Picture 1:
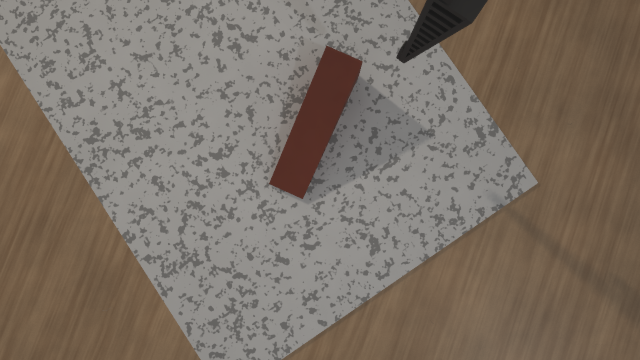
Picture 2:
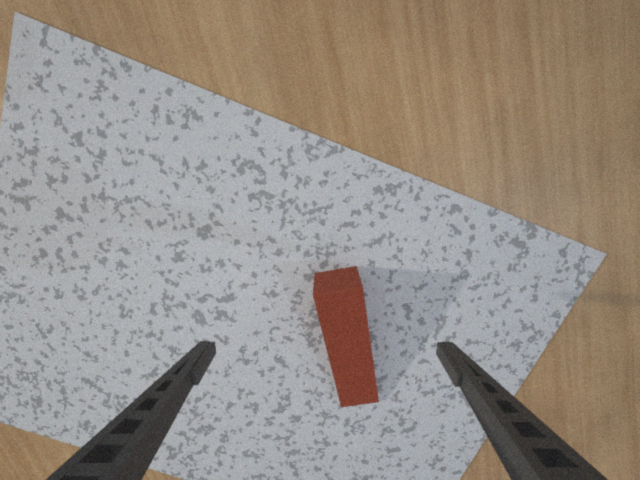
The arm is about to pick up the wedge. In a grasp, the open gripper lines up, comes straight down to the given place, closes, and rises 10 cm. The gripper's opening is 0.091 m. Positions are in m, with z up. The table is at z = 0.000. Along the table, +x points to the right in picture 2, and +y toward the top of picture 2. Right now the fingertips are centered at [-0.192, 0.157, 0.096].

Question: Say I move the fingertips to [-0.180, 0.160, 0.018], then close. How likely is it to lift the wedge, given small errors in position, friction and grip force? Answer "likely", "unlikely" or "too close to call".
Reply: unlikely

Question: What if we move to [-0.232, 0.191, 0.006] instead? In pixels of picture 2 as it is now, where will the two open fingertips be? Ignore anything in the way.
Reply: [199, 224] and [334, 224]

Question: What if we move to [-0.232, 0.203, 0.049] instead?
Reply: [164, 217] and [336, 217]

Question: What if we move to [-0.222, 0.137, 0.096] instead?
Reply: [150, 387] and [360, 388]

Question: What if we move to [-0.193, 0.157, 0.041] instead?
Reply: [246, 292] and [400, 292]

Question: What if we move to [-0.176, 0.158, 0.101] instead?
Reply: [250, 352] and [479, 353]

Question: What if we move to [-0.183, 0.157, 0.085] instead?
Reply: [244, 332] and [447, 333]

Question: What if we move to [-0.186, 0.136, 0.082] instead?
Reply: [242, 368] and [433, 369]

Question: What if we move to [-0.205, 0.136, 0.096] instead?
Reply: [191, 390] and [402, 391]
